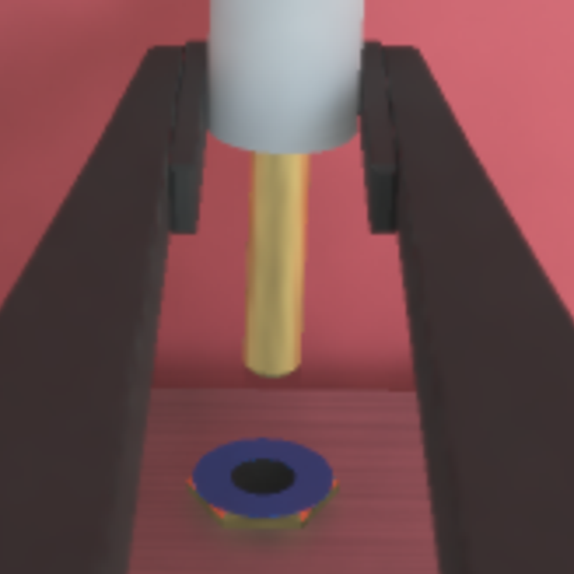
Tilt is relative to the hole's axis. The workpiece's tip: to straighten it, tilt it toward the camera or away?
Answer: Away, by 2°.
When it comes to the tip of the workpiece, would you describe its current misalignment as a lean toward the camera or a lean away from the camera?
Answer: Toward
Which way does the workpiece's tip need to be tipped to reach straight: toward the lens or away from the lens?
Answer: Away from the lens, by 2°.
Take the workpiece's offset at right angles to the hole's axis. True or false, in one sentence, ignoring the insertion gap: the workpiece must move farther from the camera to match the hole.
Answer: True, it must move farther from the camera.
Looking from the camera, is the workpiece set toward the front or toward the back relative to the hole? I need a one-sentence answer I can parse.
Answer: It is set toward the front.
